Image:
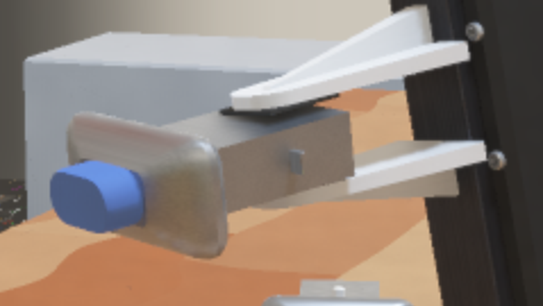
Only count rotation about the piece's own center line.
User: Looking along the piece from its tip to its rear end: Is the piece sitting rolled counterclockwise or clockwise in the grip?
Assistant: Clockwise
